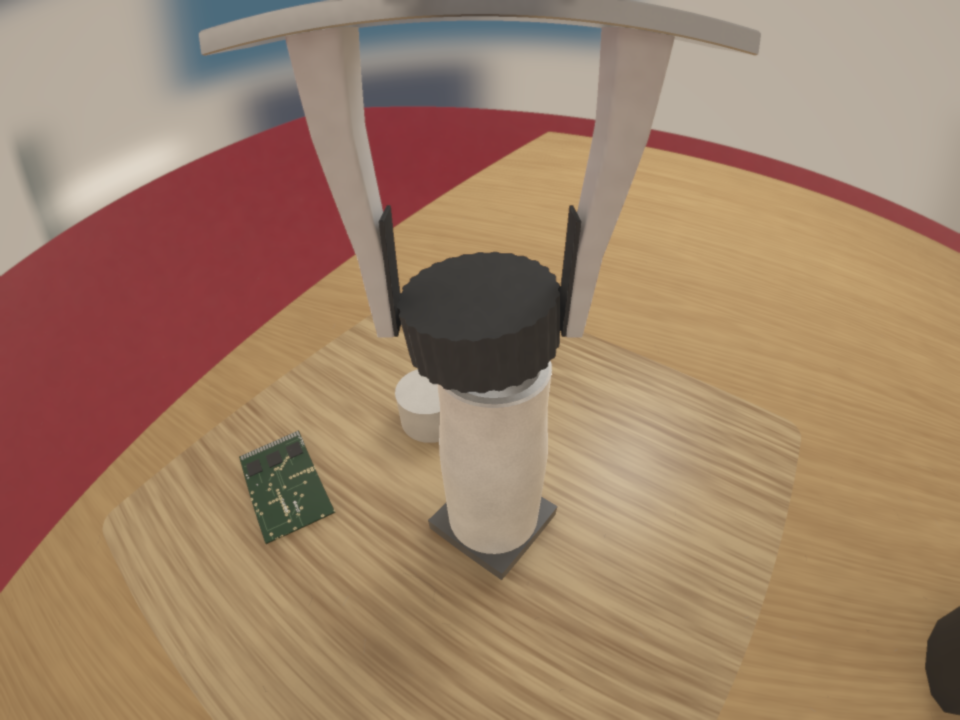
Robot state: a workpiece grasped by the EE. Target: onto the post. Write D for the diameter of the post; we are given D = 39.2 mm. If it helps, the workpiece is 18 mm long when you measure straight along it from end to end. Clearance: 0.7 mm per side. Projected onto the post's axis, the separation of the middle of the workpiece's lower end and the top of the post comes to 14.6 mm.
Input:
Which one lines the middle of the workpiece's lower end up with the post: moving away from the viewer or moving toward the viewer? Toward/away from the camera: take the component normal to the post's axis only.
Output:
Away
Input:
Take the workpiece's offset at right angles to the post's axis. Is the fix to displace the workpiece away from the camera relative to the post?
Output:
Yes
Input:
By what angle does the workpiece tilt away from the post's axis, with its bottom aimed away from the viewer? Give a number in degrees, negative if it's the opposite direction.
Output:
0
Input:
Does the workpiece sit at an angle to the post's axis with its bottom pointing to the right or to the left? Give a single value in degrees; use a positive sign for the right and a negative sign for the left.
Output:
+5
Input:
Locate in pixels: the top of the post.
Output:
(493, 363)
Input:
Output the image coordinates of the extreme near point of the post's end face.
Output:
(494, 404)
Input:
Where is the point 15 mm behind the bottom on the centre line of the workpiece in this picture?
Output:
(478, 298)
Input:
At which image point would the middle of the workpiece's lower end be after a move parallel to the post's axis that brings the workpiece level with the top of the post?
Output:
(484, 374)
